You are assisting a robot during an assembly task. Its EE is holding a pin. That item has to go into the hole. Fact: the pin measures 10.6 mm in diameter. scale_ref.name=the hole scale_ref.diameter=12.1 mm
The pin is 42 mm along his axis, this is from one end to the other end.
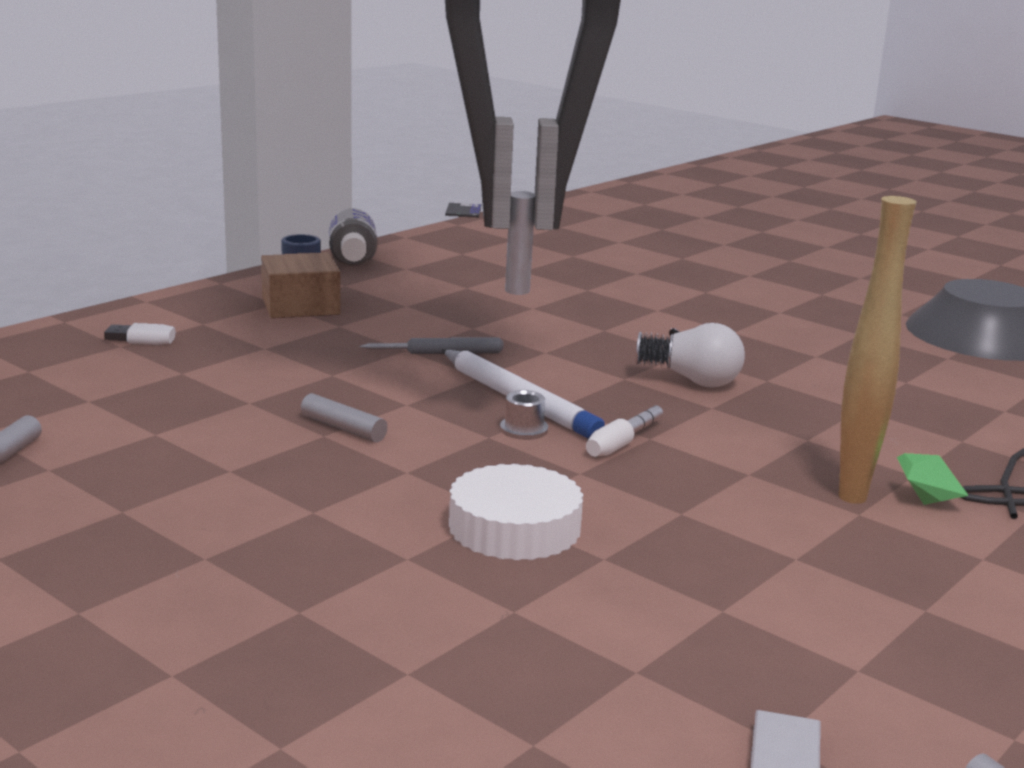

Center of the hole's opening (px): (525, 397)
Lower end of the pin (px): (517, 290)
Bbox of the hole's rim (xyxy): [512, 391, 539, 402]
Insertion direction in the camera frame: [-0.04, 0.93, 0.37]
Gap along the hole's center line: 50.4 mm
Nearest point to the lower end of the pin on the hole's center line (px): (531, 287)
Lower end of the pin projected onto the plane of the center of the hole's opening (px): (512, 400)
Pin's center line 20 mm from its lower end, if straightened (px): (519, 244)
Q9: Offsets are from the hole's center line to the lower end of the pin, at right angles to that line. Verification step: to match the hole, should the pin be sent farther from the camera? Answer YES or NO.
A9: YES
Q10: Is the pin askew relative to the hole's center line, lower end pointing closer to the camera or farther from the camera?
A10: Farther
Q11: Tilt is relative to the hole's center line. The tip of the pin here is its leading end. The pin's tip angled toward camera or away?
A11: away
